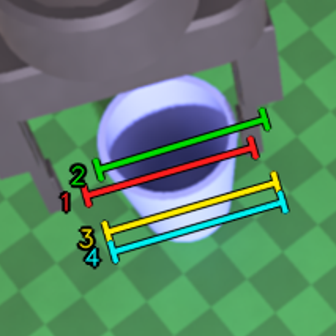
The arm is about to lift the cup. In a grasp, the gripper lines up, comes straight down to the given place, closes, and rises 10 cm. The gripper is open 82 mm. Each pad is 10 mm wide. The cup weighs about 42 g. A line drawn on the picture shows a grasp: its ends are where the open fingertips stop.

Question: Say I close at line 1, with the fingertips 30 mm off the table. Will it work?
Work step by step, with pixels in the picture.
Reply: Open fingertips: (86, 195) and (253, 147)
Way in: clear.
The fingers overlap it by 44 mm from their tips.
Width at the pads: 58 mm
Once gripped, the pads press on it about 5° from head-on.
Weight: about 42 g
Center of mass: (177, 170), 3 mm horizontally from the middle of where it's gripped
The pads can hold that.
Answer: Yes.
